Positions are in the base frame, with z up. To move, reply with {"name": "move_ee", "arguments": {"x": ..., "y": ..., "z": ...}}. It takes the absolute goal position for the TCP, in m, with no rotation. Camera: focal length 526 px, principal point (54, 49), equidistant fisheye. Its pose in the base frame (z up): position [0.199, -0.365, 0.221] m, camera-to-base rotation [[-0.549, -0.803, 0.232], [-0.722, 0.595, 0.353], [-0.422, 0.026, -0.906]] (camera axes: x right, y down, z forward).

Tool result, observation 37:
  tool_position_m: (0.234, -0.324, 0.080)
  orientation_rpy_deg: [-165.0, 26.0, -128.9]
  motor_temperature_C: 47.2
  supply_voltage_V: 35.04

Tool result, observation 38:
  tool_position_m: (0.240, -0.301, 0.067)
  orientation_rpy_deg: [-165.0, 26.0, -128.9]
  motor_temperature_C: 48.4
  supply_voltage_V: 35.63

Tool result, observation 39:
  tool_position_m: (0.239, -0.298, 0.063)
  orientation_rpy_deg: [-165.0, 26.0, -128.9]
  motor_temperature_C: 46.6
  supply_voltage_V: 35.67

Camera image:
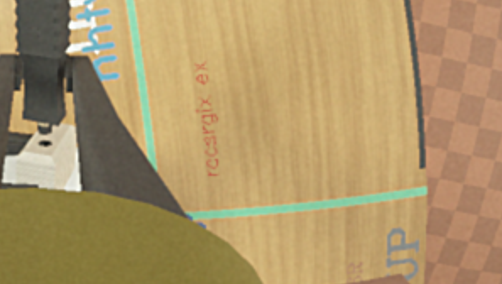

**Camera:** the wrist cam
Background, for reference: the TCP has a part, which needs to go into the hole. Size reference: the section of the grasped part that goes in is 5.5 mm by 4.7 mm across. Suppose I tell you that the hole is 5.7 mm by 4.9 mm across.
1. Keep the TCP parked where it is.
{"name": "move_ee", "arguments": {"x": 0.239, "y": -0.298, "z": 0.063}}

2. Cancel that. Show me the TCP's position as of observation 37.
(0.234, -0.324, 0.080)
